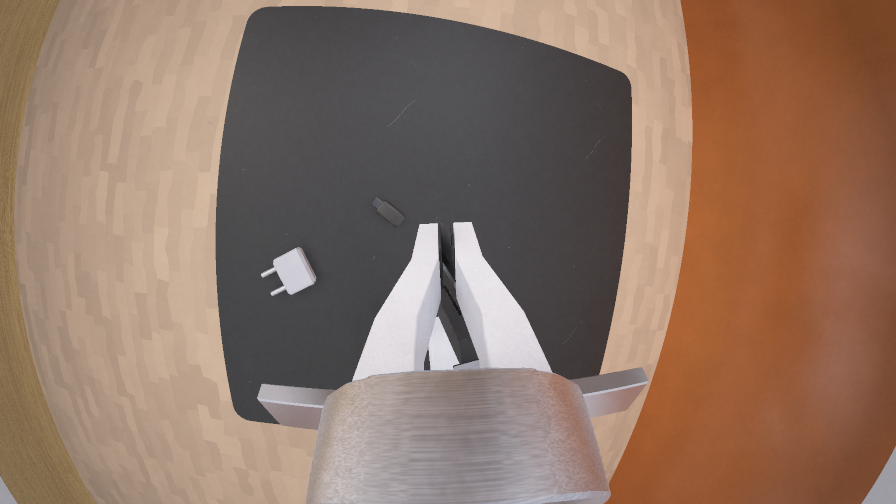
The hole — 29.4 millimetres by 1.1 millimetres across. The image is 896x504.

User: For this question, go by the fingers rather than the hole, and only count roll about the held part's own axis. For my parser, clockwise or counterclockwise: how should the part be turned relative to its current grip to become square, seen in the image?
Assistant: clockwise
